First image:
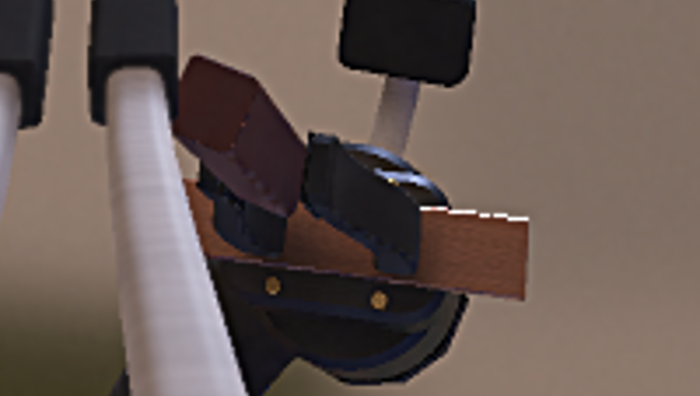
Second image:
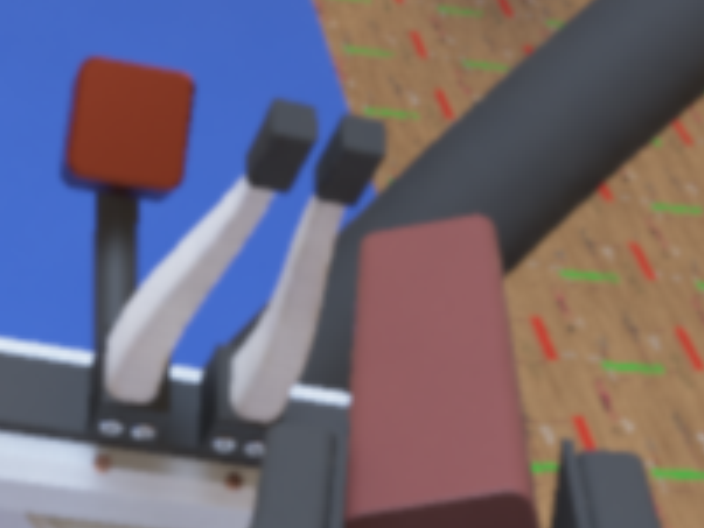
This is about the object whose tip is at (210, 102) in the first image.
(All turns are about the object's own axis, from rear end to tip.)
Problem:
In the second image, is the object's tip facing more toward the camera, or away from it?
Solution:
away
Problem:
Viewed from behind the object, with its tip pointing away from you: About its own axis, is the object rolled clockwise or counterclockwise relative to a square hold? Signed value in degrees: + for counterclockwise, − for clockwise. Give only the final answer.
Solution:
16
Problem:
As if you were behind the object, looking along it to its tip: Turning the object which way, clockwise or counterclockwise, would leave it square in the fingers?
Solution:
clockwise
